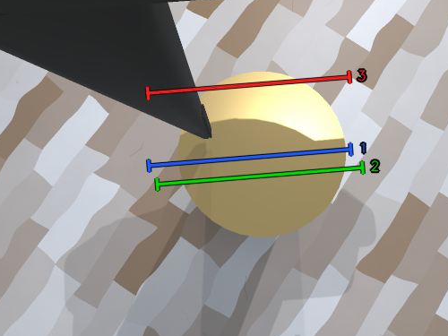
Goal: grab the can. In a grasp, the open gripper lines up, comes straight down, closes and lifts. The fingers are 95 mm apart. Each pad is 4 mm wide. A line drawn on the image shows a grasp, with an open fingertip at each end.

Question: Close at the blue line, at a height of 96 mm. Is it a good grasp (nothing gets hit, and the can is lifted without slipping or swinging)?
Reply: Yes.
